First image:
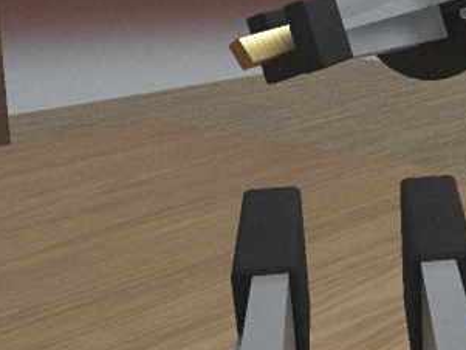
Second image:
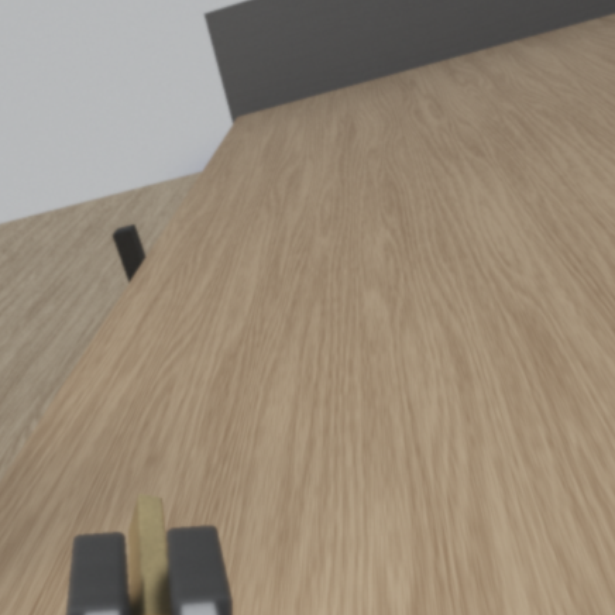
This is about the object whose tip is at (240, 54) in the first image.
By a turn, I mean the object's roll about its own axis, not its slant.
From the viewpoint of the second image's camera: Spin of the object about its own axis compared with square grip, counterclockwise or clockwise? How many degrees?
17 deg clockwise
